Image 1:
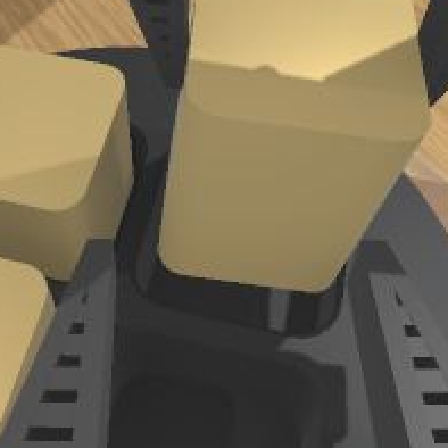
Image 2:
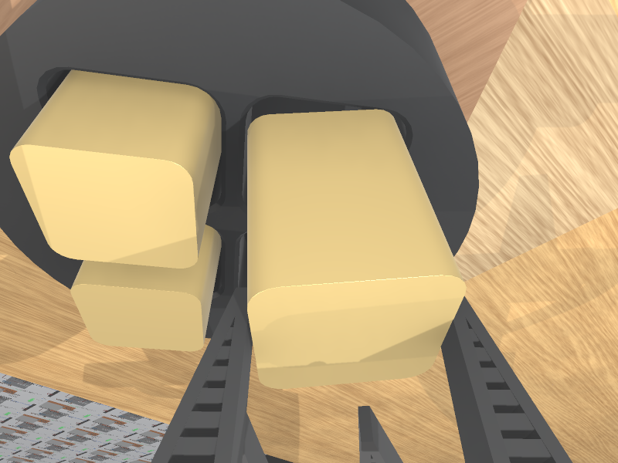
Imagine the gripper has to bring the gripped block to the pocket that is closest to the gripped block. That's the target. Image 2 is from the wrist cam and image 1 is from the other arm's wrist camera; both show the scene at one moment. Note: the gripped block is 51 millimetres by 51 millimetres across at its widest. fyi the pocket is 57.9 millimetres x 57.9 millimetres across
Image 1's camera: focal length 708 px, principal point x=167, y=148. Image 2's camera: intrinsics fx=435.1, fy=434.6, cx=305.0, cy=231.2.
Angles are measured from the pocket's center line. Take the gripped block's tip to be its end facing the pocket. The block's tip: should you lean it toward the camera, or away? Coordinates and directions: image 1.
away
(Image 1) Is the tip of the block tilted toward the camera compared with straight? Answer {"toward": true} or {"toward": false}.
{"toward": true}
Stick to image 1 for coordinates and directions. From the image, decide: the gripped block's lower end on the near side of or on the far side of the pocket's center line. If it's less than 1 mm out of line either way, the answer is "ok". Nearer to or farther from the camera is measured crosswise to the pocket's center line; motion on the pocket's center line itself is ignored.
Far side
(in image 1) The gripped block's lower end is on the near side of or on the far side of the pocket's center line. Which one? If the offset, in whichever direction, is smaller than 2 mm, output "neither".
Far side
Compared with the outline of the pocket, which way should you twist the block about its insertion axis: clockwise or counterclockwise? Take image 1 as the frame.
Twist it clockwise.
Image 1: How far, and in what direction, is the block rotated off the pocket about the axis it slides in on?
8 degrees counterclockwise
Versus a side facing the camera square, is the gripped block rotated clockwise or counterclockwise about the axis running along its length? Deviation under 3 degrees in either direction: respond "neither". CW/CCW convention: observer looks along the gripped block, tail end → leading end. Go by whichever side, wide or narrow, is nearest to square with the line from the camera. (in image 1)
Counterclockwise
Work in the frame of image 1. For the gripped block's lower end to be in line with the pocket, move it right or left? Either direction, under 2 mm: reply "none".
none
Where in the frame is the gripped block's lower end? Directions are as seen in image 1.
x=249, y=206
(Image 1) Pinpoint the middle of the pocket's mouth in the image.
x=244, y=227
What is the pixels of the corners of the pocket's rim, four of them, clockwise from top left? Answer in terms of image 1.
x=174, y=134, x=350, y=168, x=330, y=340, x=126, y=292
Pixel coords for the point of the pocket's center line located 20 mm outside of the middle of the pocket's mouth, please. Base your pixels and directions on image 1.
x=250, y=192
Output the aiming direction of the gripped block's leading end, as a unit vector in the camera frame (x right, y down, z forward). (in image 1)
[-0.09, 0.59, 0.80]
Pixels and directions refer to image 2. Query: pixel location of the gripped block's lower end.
x=320, y=172
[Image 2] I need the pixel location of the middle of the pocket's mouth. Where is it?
x=318, y=172
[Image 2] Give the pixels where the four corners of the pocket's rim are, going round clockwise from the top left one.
x=246, y=95, x=415, y=117, x=372, y=229, x=240, y=216
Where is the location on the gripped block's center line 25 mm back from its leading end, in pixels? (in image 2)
x=329, y=220
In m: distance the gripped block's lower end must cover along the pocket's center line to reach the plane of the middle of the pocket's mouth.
0.0052 m
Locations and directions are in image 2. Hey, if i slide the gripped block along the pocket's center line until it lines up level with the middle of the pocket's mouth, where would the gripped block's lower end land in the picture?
x=320, y=163
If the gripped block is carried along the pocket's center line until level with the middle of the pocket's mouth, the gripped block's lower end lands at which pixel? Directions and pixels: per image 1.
x=247, y=215
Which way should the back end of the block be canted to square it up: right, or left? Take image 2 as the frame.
It should be canted left.
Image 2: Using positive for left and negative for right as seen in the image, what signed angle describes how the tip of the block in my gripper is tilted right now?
6°
